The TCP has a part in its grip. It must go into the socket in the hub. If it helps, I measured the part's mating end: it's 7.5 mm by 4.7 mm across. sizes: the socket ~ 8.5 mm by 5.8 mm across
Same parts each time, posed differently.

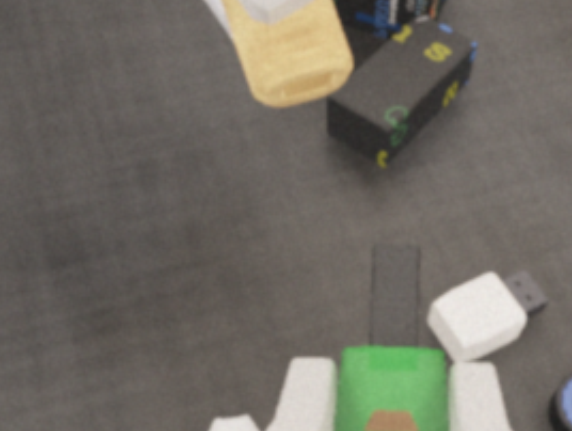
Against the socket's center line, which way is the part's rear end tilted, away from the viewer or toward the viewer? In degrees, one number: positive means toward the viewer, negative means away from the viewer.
6
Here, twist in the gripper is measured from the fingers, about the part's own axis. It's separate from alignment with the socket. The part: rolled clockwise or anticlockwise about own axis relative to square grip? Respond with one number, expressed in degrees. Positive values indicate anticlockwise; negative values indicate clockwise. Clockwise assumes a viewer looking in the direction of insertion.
0
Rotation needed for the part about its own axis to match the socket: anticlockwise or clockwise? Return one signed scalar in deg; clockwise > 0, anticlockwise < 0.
7
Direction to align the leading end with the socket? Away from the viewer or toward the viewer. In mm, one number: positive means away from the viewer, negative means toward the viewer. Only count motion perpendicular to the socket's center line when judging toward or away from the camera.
4.0
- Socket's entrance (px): x=308, y=86
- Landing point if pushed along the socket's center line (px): x=332, y=67
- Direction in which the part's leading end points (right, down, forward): [0.03, -0.99, 0.13]

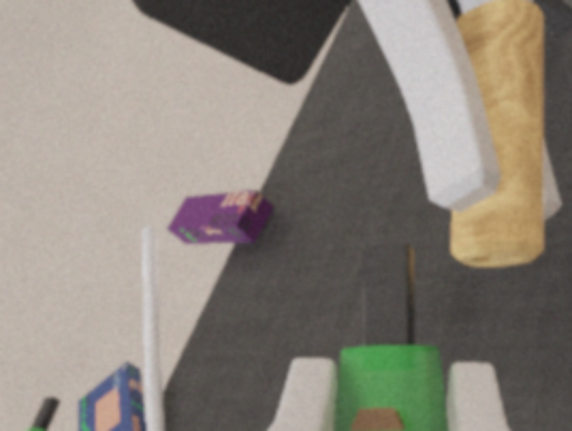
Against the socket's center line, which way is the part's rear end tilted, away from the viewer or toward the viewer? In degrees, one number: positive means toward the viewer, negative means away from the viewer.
2
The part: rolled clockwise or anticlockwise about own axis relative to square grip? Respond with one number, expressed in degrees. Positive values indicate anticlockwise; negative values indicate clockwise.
16
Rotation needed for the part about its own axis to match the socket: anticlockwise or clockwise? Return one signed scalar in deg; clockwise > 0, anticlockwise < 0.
-27
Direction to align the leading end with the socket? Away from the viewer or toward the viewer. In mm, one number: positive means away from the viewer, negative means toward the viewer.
20.7
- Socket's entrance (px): x=497, y=258
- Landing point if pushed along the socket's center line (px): x=389, y=228
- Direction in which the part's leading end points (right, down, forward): [-0.01, -0.99, 0.16]

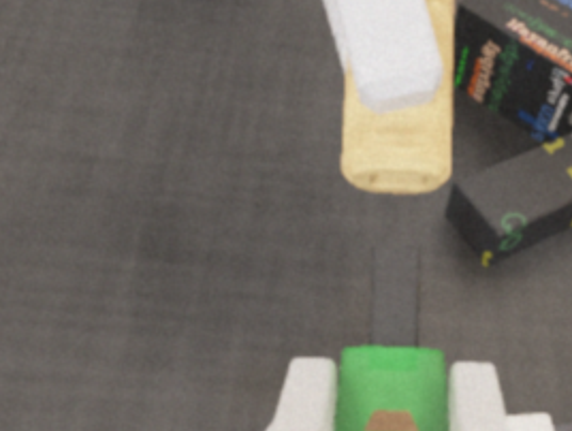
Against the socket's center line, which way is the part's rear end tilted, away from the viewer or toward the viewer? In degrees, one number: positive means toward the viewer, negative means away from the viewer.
0
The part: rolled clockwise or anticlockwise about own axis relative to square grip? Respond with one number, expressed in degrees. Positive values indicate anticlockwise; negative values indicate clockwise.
0
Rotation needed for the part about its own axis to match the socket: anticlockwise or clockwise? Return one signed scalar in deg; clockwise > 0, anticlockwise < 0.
0
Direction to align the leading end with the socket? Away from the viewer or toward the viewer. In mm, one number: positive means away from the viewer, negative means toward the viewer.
0.0
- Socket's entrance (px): x=398, y=181
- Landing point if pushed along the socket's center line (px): x=398, y=181
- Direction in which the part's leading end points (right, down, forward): [0.03, -0.99, 0.13]

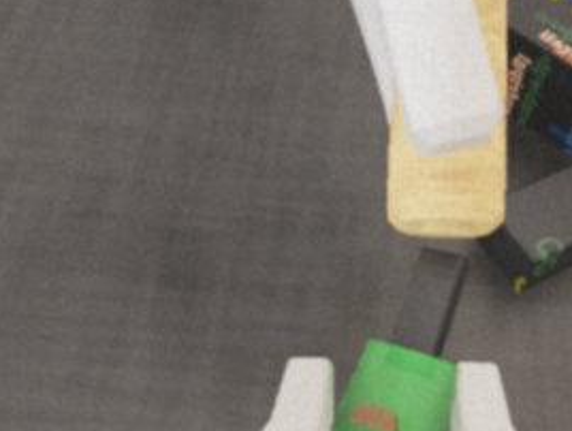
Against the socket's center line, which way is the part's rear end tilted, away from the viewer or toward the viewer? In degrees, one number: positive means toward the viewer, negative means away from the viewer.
0
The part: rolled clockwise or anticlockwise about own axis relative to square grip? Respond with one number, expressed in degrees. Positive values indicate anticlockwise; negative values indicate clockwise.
24
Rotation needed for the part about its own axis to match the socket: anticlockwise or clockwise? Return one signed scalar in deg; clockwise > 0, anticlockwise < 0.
24
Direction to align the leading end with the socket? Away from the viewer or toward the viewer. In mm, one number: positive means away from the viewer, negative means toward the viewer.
-6.3
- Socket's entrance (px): x=448, y=227
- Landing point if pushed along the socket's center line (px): x=447, y=237
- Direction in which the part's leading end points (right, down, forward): [0.31, -0.95, 0.09]

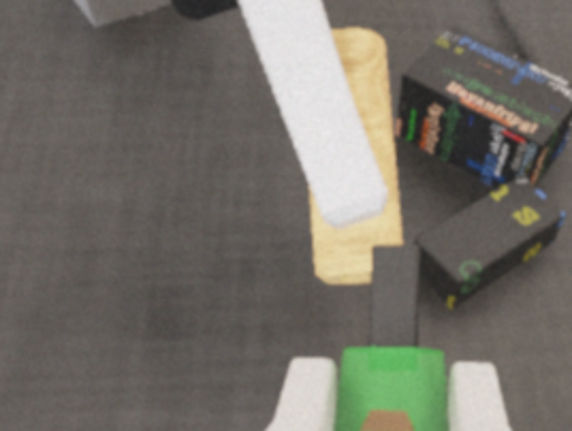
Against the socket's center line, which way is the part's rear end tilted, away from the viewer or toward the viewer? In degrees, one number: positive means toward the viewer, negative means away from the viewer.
0
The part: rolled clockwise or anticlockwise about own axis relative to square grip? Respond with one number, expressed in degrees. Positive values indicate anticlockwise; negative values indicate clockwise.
4
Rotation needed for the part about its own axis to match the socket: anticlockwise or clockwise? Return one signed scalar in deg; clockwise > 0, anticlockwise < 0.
4
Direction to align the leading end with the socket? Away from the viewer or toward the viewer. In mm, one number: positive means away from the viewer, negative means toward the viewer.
26.2
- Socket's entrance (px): x=362, y=277
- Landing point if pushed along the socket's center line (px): x=395, y=242
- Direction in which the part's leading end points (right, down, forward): [0.03, -0.99, 0.13]

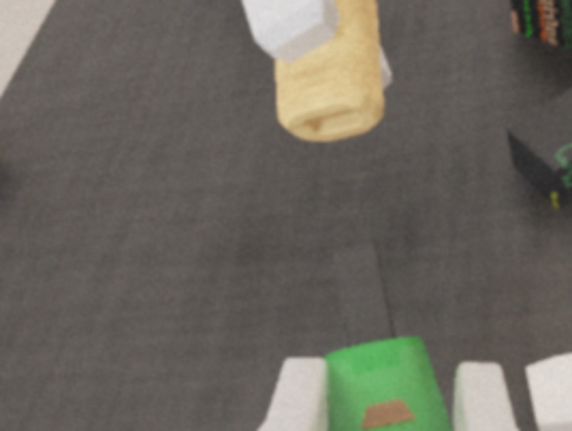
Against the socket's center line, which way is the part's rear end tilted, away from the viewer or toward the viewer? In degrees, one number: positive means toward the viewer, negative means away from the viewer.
3
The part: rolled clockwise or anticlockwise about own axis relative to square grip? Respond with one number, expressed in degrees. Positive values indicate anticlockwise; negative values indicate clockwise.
1
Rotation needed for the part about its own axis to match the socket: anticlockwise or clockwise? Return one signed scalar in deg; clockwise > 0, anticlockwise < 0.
-23
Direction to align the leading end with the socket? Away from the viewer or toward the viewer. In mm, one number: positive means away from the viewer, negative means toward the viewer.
-1.7
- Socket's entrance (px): x=333, y=123
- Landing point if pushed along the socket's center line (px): x=346, y=127
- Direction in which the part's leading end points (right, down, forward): [-0.20, -0.96, 0.21]

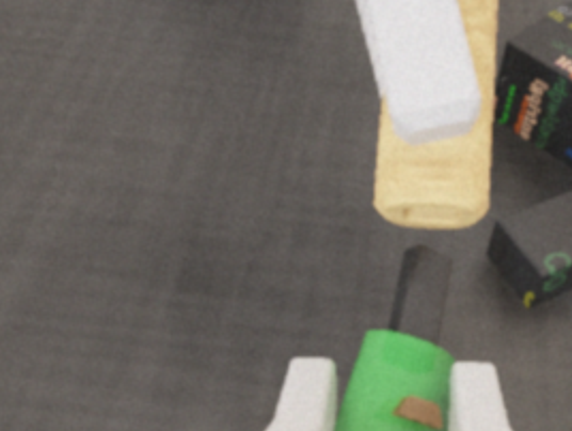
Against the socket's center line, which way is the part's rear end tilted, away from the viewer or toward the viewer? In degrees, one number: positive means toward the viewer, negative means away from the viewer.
9
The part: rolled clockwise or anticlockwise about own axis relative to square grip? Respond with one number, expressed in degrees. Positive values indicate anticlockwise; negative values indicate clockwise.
-32
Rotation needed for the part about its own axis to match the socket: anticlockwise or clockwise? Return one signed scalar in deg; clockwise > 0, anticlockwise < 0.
-34
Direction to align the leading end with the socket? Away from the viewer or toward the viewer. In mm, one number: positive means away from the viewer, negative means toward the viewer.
-9.3
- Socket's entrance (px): x=432, y=215
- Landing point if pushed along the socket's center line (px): x=430, y=234
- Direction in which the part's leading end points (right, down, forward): [0.19, -0.93, 0.33]

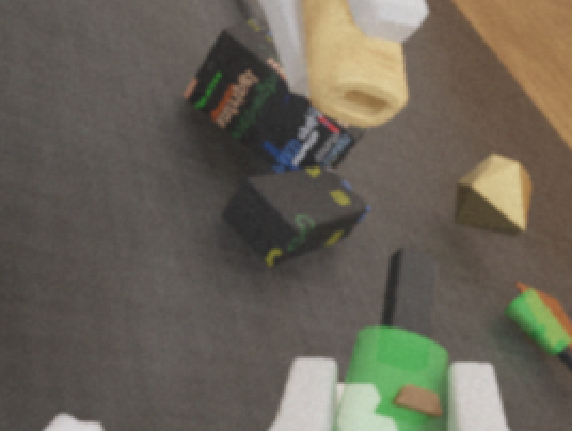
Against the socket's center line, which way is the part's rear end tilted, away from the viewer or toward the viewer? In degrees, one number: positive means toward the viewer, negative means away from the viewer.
10
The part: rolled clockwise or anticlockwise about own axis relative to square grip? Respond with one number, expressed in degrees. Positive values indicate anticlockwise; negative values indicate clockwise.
-31
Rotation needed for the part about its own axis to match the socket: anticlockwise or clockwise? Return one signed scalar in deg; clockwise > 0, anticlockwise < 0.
7
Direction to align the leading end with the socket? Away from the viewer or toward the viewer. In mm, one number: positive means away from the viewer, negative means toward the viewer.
-4.6
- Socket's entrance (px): x=361, y=105
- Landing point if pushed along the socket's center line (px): x=397, y=117
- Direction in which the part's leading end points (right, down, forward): [0.11, -0.89, 0.45]
